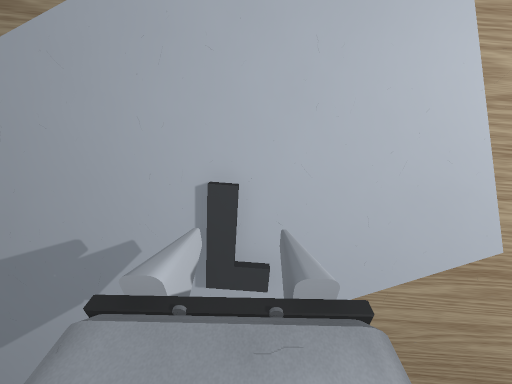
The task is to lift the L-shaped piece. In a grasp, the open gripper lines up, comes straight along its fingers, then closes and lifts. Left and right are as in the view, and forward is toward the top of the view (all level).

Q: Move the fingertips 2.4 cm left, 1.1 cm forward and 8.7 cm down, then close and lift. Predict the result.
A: It's held firmly, and lifts cleanly.

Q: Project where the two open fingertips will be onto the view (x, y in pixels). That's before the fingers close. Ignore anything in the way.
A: [201, 186] and [247, 187]

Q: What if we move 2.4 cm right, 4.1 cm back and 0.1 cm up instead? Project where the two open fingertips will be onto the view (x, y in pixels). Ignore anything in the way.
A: [241, 297] and [315, 298]

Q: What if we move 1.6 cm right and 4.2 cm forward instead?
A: [225, 165] and [313, 166]

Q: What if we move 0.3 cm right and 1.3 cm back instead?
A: [206, 257] and [284, 258]

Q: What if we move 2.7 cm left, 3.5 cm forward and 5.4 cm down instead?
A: [183, 166] and [241, 167]
